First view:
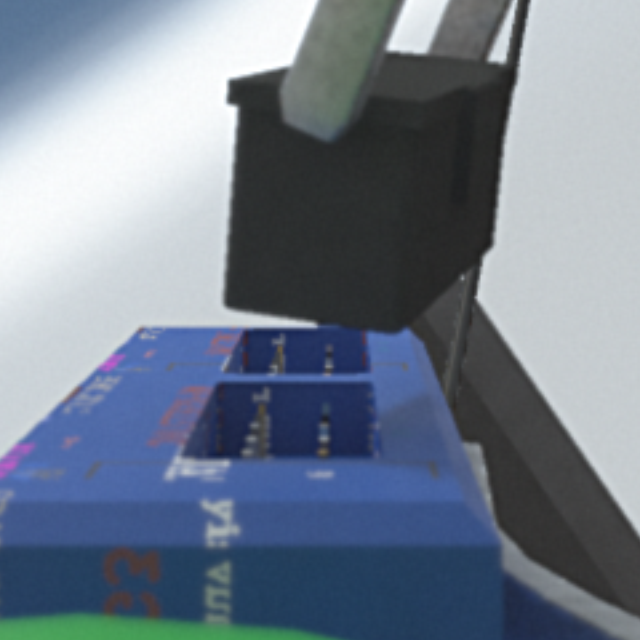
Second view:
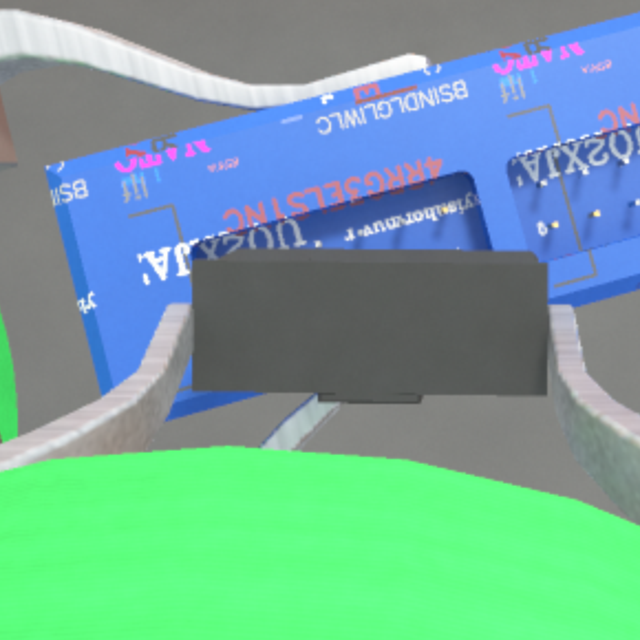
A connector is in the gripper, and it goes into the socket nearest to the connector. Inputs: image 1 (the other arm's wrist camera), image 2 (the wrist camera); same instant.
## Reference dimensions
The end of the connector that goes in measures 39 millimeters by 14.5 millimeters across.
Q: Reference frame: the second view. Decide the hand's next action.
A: Tilt the connector's back end 6.2 degrees to the right and 6.8 degrees toward the top of the picture, pivoting on its leading end. Roll it 15.4 degrees anticlockwise, as seen from its back end. Move the connector 5.2 mm to the left and 6.0 mm toward the top of the picture. Then guide it straight in.
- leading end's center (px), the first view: (372, 275)
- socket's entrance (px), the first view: (288, 414)
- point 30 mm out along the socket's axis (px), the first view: (288, 59)
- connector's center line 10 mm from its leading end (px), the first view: (383, 161)
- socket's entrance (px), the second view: (344, 259)
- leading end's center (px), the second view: (384, 306)
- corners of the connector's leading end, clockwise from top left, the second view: (231, 247), (538, 250), (538, 365), (231, 361)
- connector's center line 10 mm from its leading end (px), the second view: (376, 317)
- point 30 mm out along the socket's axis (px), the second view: (340, 256)
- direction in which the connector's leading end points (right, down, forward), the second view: [0.04, -0.03, 1.00]
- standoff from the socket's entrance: 11.6 mm
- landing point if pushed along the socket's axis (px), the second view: (383, 304)
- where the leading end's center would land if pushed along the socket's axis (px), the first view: (372, 408)
